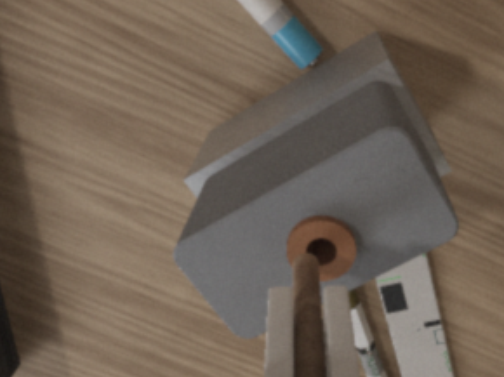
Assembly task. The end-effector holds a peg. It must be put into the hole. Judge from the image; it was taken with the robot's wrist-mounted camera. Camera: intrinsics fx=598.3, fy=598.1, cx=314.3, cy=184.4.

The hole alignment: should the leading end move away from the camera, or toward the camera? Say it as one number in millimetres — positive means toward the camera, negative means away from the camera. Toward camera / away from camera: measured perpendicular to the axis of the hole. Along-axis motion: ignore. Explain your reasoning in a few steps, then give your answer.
Leading end at x=305, y=263, hole at x=321, y=251
Gap along the axis ≈ 2.6 mm
Pushed straight in, it lands at x=306, y=257
Its miss has a component of 6.6 px away from the camera
Scale that way ≈ 3.66 px/mm
Offset = 6.6 / 3.66 = 1.8 mm
Answer: 1.8

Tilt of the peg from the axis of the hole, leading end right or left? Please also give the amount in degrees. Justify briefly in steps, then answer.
Leading end at x=305, y=263
30 mm back along its center line: x=309, y=354
If it were straight, that would be at x=300, y=349
The difference has a component of 9.1 px right
At about 5.36 px/mm, that's 9.1 / 5.36 = 1.7 mm
Its rear end leans asin(1.7 / 30) = 3° that way, so its leading end points left
Answer: left, 3 degrees

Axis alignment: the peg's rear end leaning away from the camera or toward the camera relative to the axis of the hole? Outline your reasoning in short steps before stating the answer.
If it were straight, the peg would be seen about 32° from end-on
It's seen about 34° from end-on
Its rear end leans 34 - 32 = 2° away from the camera, so its leading end points toward the camera
Answer: away

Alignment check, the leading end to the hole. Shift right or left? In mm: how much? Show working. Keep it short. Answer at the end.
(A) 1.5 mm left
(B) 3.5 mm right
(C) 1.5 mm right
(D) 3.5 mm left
Leading end at x=305, y=263, hole at x=321, y=251
Gap along the axis ≈ 2.6 mm
Pushed straight in, it lands at x=306, y=257
Its miss has a component of 14.8 px left
Scale that way ≈ 4.25 px/mm
Offset = 14.8 / 4.25 = 3.5 mm
Answer: B
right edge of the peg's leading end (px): x=318, y=264
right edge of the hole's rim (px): x=337, y=252
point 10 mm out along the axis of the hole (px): x=320, y=275
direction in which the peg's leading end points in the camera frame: [-0.04, -0.44, 0.90]
